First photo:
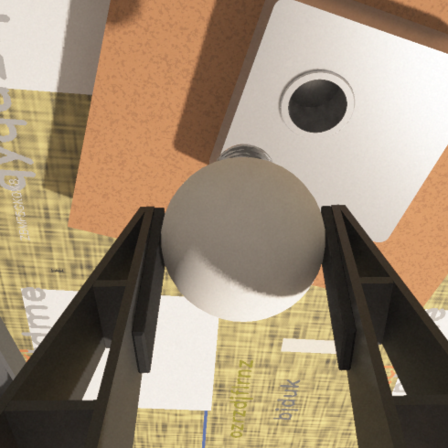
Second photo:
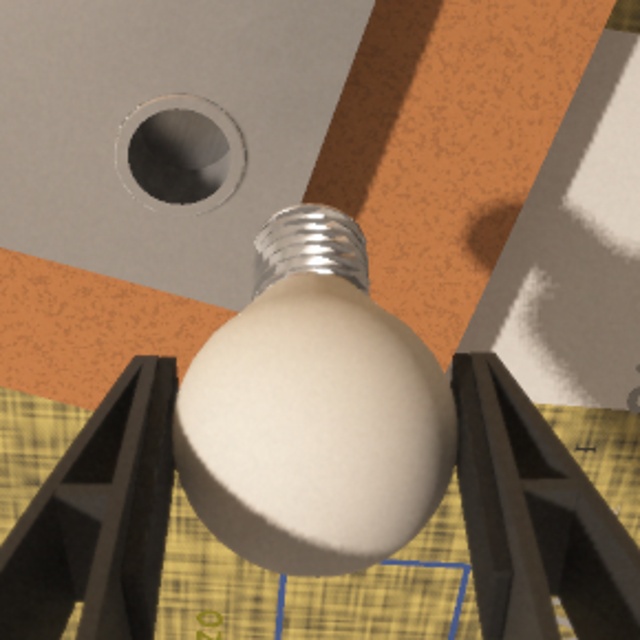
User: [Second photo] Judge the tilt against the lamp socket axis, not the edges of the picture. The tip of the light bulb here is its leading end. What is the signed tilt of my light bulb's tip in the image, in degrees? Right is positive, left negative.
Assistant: -3°
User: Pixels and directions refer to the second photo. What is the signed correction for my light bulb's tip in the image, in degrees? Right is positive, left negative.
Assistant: 3°
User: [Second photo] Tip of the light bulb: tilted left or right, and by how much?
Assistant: Left by 3°
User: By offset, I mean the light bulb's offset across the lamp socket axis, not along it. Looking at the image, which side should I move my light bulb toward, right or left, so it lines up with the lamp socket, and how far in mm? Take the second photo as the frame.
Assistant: Left, 23 mm
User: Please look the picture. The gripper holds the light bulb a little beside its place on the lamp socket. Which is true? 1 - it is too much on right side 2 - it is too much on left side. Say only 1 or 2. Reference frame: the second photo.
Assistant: 1
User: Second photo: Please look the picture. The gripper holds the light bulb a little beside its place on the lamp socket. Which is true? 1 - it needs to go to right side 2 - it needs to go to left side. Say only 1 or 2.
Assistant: 2
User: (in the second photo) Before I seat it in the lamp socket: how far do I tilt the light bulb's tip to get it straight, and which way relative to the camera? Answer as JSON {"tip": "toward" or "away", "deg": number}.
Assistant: {"tip": "away", "deg": 11}
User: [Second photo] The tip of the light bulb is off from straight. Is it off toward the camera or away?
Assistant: toward
